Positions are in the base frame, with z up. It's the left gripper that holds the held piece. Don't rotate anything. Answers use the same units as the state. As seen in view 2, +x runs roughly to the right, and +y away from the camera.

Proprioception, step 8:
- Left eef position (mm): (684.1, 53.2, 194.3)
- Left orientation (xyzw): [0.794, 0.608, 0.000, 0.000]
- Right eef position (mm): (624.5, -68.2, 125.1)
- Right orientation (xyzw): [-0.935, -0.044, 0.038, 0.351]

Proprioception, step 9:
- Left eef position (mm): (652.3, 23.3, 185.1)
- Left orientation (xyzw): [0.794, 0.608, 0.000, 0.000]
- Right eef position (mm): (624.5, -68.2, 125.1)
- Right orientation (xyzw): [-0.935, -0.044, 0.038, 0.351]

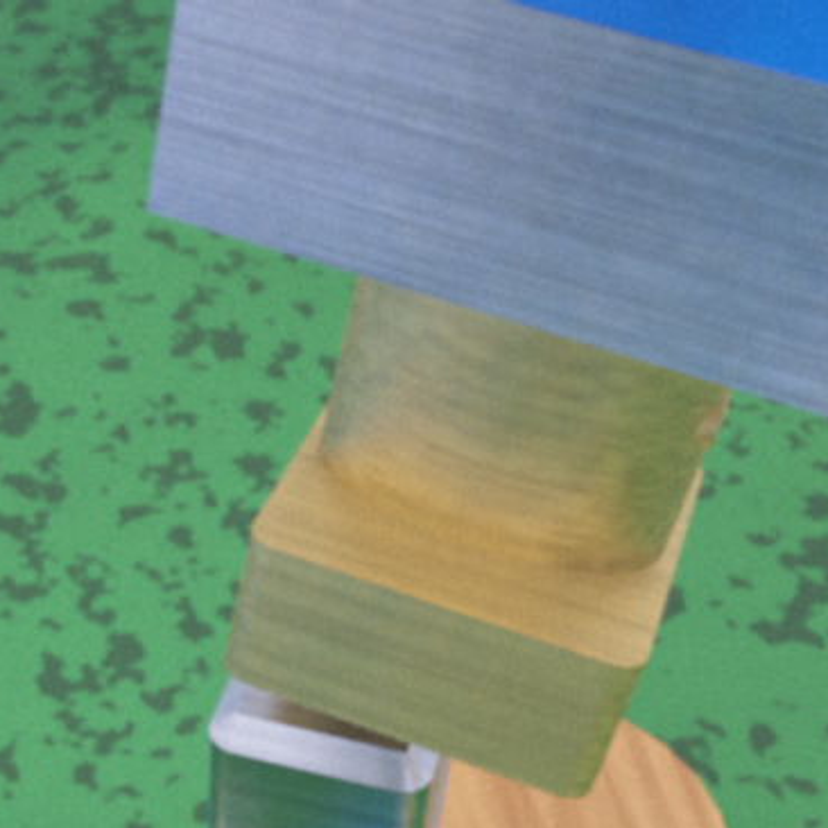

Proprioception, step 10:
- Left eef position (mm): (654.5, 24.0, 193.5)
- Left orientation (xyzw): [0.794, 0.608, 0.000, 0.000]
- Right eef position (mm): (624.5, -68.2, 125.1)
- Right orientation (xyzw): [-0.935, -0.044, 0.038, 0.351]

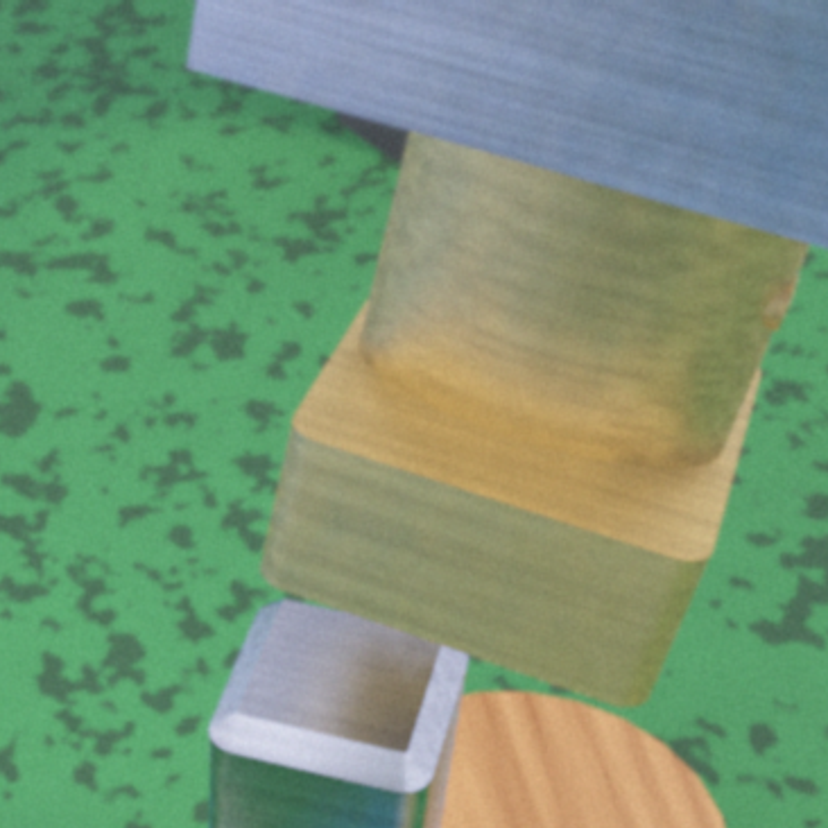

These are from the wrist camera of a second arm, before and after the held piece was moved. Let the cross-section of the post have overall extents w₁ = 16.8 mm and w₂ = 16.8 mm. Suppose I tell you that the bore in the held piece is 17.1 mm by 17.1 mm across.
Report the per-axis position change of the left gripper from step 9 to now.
(2.2, 0.7, 8.4)
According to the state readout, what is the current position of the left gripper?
(654.5, 24.0, 193.5)
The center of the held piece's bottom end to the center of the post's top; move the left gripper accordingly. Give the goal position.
(645.1, 23.3, 180.4)
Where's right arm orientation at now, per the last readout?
[-0.935, -0.044, 0.038, 0.351]
